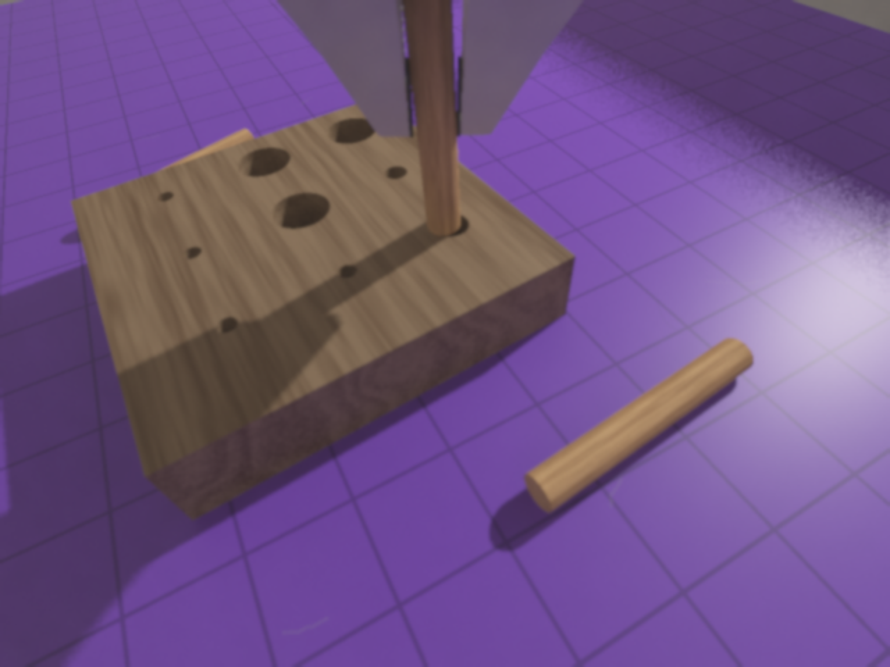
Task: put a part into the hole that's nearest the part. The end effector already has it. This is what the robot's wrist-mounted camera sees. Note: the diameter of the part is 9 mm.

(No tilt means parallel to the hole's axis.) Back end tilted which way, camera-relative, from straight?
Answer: Toward the camera.

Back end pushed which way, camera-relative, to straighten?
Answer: Away from the camera.

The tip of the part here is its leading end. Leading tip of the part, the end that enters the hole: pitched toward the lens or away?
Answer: Away

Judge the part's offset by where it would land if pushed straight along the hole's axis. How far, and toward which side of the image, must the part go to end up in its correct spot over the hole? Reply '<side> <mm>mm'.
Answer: right 2mm

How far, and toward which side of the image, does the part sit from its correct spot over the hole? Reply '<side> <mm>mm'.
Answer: left 2mm
